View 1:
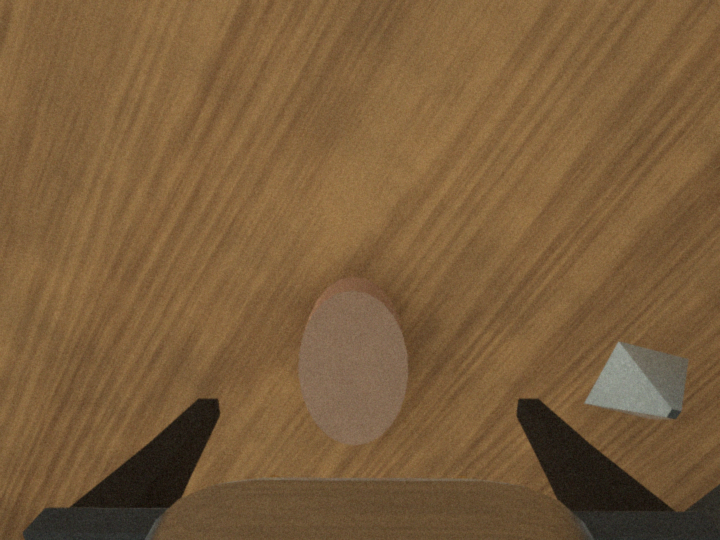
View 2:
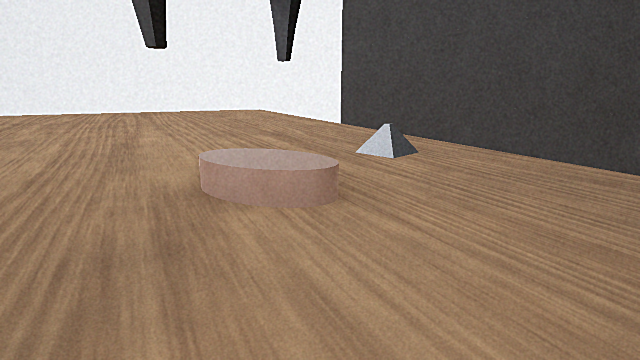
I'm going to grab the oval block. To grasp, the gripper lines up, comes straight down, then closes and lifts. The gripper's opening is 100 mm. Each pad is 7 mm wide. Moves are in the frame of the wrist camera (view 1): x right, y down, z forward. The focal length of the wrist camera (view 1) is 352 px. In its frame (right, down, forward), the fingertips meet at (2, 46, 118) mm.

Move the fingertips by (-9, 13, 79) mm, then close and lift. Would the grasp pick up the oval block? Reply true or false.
true
